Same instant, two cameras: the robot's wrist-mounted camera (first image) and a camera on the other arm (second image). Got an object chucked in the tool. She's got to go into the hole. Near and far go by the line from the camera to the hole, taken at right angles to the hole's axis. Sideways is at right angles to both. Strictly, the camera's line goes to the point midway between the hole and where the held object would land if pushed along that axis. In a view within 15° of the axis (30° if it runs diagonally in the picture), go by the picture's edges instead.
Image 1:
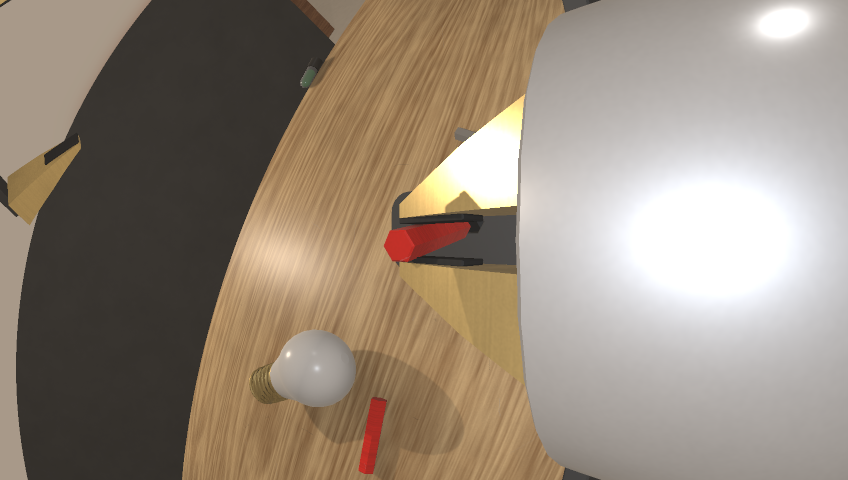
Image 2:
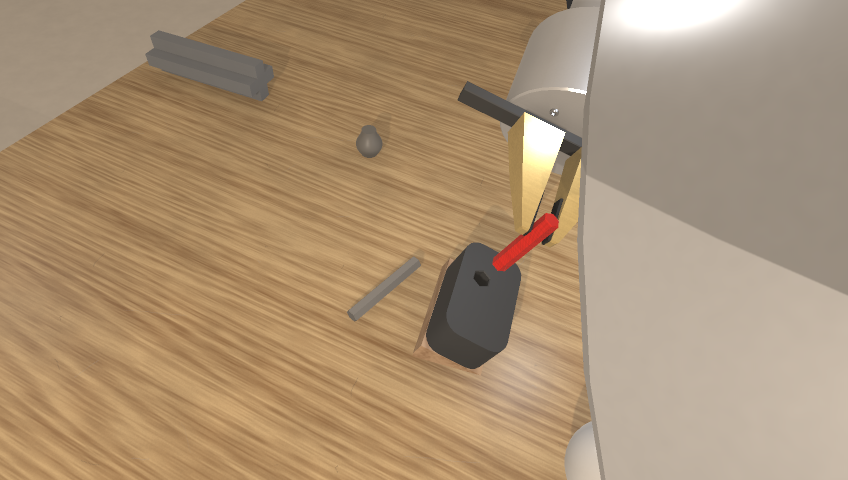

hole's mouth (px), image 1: (471, 221)
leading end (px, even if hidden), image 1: (459, 226)
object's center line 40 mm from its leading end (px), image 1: (410, 242)
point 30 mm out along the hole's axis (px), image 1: (440, 223)
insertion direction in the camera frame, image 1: [0.50, -0.07, 0.86]
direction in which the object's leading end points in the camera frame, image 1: [0.45, -0.15, 0.88]
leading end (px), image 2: (498, 264)
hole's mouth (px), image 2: (482, 278)
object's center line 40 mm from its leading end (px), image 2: (543, 227)
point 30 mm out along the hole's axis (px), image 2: (508, 252)
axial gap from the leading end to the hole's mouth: 16.1 mm
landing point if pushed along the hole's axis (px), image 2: (484, 278)
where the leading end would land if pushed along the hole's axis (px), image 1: (474, 225)

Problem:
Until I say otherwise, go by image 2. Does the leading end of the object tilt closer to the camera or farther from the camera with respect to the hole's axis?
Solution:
closer

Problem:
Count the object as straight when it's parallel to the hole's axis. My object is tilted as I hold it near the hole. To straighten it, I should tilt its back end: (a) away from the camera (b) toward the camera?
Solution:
b

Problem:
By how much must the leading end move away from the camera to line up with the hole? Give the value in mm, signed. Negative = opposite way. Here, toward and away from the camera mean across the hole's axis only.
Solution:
-1.7

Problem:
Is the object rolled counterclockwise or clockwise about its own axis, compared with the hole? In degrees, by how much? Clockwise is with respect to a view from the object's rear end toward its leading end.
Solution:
counterclockwise, 2 degrees

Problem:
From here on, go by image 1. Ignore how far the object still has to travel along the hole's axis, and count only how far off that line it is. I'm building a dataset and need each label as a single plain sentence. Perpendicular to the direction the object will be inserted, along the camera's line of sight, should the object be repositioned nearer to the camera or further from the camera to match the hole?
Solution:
It should be repositioned further from the camera.

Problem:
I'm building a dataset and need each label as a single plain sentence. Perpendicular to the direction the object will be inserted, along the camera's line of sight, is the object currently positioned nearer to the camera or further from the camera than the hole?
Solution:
It is positioned nearer to the camera.

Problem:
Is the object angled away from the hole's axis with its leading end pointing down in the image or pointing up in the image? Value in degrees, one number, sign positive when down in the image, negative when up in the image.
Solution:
-5

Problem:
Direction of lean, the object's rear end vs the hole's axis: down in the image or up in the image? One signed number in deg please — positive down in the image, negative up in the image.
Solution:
5

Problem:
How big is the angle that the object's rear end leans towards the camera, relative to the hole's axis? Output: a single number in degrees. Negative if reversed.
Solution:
3

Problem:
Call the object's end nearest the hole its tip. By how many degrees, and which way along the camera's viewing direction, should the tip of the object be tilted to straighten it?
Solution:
3° toward the camera
